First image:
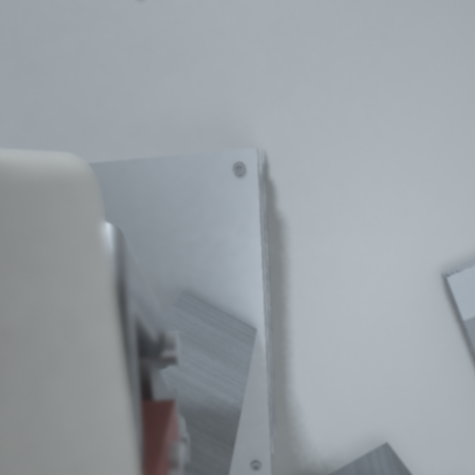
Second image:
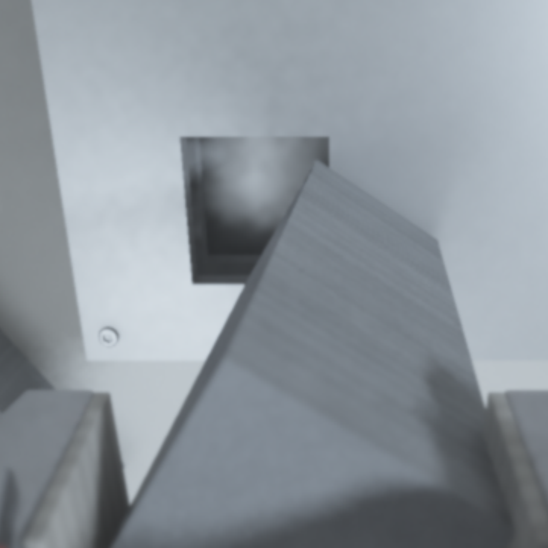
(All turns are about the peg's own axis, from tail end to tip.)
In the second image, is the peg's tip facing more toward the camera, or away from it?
away
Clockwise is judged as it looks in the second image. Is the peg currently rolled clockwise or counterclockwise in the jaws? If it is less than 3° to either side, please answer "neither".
clockwise
